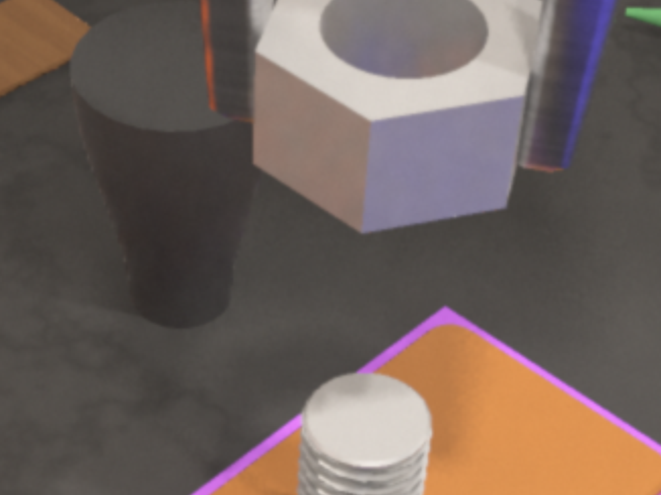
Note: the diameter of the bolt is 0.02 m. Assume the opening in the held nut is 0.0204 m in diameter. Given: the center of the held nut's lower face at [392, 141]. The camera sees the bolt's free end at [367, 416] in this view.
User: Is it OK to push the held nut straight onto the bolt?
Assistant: Yes. It's lined up and straight, so slide it straight on.
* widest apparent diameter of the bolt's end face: 121 px
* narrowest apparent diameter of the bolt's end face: 88 px
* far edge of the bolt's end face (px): [371, 373]
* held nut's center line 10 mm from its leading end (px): [399, 75]
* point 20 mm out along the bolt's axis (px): [376, 318]
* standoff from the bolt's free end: 50.9 mm
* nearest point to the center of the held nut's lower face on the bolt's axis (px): [393, 141]
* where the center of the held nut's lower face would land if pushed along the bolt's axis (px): [366, 416]
